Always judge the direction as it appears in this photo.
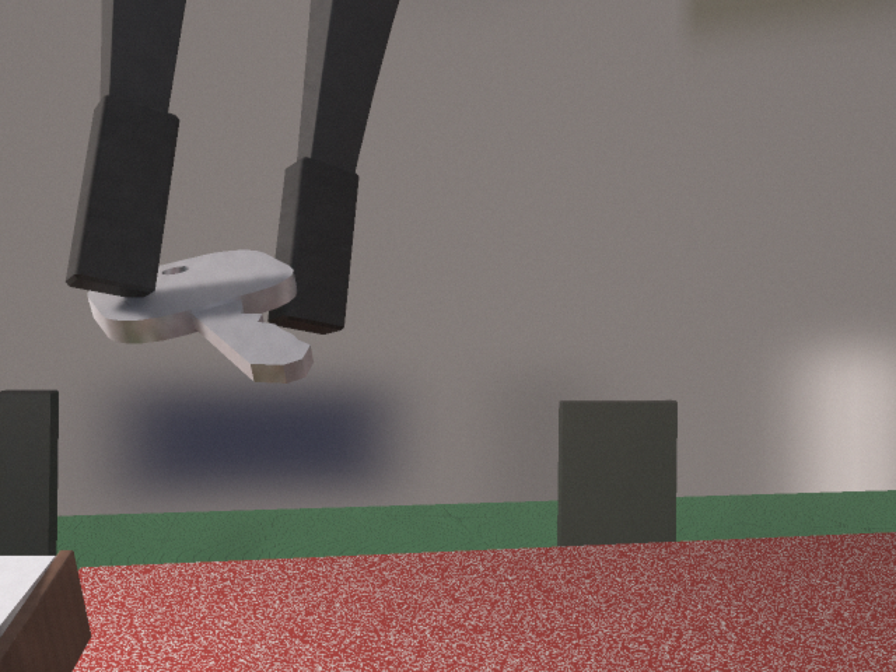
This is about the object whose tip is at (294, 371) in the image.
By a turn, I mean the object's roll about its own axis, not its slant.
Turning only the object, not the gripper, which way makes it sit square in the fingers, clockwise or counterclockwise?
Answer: clockwise
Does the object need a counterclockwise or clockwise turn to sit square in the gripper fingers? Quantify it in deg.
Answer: 27° clockwise
